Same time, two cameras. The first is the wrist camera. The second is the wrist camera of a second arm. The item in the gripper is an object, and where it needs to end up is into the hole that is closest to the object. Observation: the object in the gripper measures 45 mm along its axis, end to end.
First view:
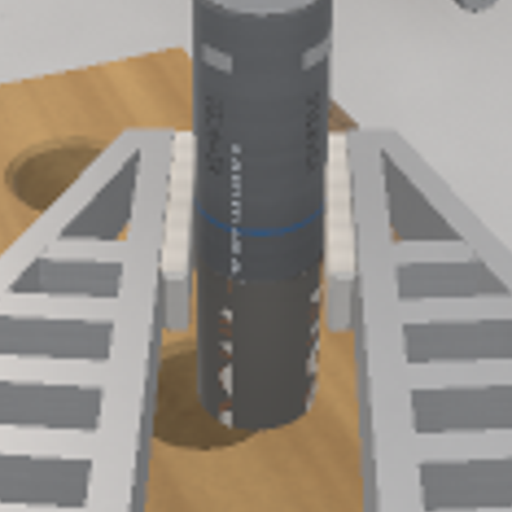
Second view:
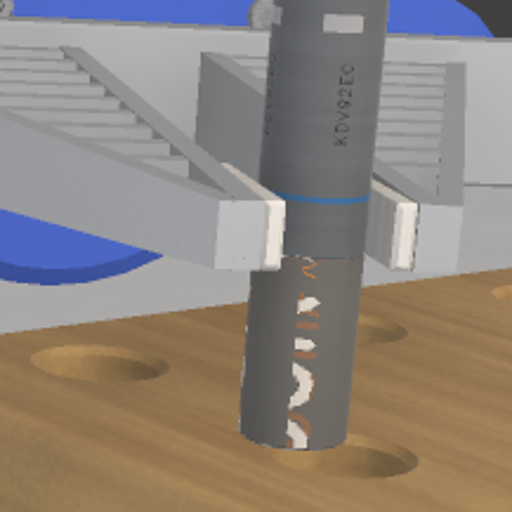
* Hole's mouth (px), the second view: (341,454)
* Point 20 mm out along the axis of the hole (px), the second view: (361,249)
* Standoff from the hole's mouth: 1.5 mm
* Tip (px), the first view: (256,392)
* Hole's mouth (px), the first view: (203,392)
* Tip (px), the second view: (291,436)
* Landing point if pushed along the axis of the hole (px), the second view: (290,451)

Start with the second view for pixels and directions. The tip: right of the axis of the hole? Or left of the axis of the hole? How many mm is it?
4.9 mm left
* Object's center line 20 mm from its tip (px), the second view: (310,230)
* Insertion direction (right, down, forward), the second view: [-0.08, 0.94, 0.34]
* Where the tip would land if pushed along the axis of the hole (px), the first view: (256,402)
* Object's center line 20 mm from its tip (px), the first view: (259,228)

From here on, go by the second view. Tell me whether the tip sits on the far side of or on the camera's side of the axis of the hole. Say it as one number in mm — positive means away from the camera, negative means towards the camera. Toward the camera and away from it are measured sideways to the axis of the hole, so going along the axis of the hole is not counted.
-0.4
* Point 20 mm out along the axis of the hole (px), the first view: (201,231)
